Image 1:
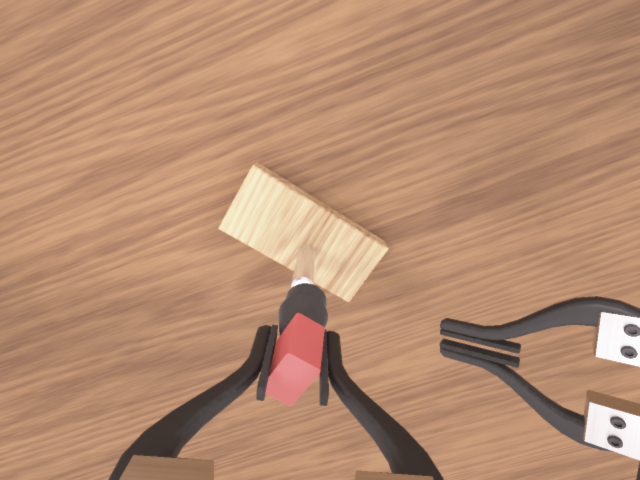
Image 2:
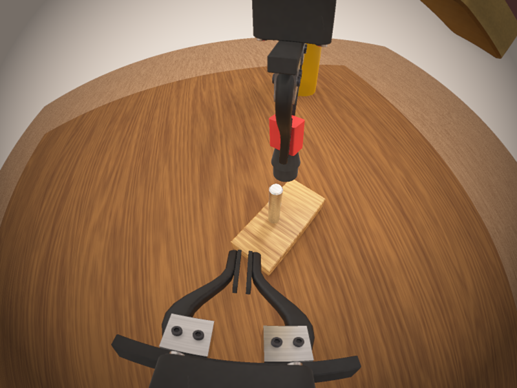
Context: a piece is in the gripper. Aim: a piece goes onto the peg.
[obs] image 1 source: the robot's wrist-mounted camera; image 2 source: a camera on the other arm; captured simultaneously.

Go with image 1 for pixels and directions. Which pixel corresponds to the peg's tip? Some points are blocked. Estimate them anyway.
(302, 288)
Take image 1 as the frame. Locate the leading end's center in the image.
(306, 300)
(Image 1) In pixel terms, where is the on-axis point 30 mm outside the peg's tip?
(299, 320)
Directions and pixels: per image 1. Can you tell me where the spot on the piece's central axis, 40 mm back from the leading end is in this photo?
(292, 366)
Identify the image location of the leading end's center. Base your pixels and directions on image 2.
(285, 173)
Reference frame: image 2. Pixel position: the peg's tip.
(276, 188)
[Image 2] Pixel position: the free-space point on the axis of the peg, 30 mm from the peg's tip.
(277, 163)
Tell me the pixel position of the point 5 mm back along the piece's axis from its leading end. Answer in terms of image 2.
(285, 168)
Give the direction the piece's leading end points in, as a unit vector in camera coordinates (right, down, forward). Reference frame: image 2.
[0.07, 0.64, 0.77]
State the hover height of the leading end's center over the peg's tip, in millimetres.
23.8 mm
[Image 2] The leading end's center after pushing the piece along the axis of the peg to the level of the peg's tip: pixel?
(283, 192)
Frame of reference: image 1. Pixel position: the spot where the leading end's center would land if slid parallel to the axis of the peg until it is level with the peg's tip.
(308, 277)
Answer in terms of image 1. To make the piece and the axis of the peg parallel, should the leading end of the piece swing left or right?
left
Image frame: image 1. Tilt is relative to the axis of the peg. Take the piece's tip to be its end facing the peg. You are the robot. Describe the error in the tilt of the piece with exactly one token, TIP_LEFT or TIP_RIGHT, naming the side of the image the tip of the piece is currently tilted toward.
TIP_RIGHT
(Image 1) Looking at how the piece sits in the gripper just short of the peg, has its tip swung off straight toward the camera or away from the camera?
Its tip has swung 4° toward the camera.
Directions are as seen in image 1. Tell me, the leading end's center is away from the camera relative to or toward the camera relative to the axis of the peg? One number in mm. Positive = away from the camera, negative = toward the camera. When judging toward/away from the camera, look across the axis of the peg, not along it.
-6.3
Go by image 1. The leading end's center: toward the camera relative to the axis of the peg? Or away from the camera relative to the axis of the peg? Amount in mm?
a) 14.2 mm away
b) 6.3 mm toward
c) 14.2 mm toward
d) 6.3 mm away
b
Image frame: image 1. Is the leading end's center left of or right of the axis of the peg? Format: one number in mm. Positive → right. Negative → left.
+2.4
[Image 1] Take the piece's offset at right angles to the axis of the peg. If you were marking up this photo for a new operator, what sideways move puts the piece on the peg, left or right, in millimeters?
Left, 2.4 mm
